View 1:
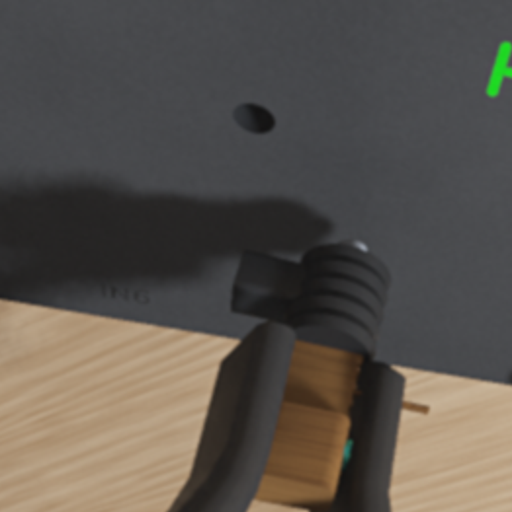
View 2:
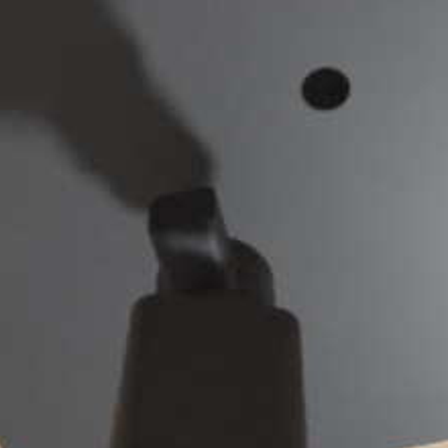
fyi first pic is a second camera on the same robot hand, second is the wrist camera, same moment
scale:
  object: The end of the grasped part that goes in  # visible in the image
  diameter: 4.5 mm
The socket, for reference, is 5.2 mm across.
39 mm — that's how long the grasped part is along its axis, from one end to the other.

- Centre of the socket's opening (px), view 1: (253, 119)
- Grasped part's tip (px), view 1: (351, 249)
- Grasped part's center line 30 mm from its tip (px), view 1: (306, 431)
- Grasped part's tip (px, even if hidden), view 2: (214, 260)
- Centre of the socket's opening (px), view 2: (325, 89)
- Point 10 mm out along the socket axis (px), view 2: (335, 137)
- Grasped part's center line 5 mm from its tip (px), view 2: (215, 288)
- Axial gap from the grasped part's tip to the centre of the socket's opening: 4.8 mm
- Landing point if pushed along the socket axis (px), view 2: (214, 234)
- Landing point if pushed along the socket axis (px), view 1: (356, 224)
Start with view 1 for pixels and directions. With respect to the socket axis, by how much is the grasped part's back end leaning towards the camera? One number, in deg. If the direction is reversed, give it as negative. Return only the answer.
1
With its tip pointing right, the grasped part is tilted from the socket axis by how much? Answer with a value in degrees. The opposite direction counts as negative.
3
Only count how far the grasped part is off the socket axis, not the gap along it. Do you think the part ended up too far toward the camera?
No
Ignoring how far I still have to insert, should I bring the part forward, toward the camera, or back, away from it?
I should bring it forward.
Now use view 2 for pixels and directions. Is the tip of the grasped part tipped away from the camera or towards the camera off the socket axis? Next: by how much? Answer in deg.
Away, 3°
